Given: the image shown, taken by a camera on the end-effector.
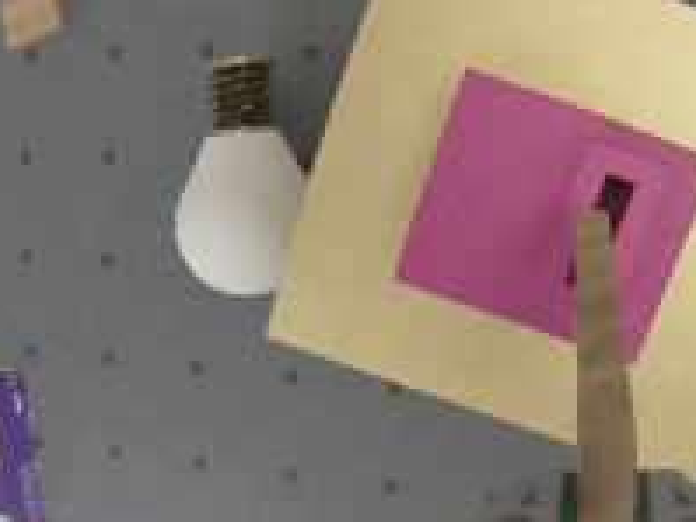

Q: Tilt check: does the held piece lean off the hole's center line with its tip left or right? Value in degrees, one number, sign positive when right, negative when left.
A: -0.9
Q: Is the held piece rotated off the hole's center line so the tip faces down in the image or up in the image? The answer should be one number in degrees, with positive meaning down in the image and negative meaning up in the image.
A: -10.5
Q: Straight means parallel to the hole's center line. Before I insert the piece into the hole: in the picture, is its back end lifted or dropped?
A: Dropped
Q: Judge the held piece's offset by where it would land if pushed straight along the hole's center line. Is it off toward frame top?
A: No
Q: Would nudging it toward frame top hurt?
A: No
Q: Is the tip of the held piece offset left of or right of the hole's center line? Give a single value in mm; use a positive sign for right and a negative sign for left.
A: -2.2
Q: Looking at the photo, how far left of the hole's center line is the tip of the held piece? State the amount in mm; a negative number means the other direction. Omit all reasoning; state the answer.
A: 2.2
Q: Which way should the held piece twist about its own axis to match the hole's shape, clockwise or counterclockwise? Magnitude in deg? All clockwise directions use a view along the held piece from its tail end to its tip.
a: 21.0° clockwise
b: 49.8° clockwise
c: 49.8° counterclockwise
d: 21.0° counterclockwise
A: a
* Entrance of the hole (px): [600, 233]
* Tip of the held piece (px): [591, 271]
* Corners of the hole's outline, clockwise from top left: [607, 172], [636, 184], [593, 293], [564, 283]
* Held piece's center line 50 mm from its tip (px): [597, 374]
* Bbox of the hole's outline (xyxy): [564, 172, 636, 293]
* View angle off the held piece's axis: 20.0°
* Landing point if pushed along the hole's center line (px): [590, 258]
